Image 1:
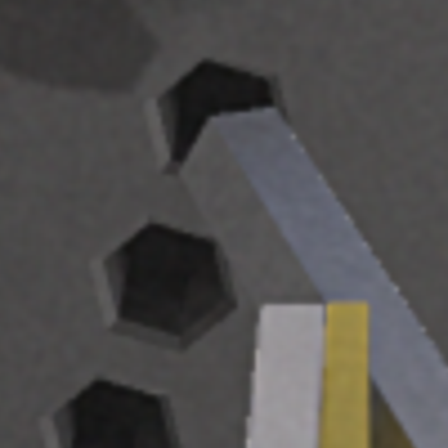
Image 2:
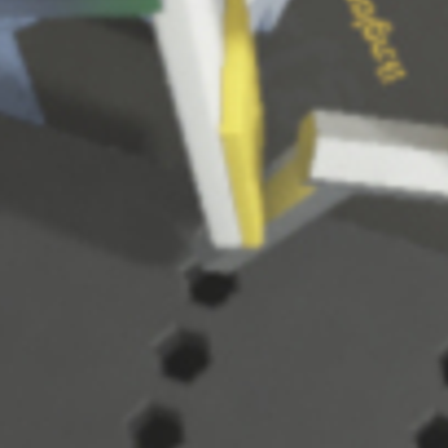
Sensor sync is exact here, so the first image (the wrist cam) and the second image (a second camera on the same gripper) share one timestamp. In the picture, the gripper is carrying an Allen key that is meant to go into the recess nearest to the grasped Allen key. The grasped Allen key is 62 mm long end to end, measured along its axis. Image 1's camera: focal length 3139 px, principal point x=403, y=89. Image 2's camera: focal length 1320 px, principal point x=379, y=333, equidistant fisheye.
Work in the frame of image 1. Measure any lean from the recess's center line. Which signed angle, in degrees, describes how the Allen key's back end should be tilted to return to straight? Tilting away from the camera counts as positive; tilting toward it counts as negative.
-4.2°
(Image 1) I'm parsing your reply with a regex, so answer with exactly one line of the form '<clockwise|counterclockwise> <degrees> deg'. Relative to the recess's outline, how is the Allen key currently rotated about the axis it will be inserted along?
counterclockwise 18.6 deg
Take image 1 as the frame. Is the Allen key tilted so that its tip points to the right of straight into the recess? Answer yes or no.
no
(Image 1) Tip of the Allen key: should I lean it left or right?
Right.
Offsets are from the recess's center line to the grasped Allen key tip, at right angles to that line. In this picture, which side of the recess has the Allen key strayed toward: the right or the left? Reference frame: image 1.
It has strayed toward the right.
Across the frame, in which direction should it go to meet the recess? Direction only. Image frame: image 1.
left
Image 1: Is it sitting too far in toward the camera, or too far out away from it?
Too far in toward the camera
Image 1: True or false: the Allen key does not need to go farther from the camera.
False
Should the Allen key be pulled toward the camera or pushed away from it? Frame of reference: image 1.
pushed
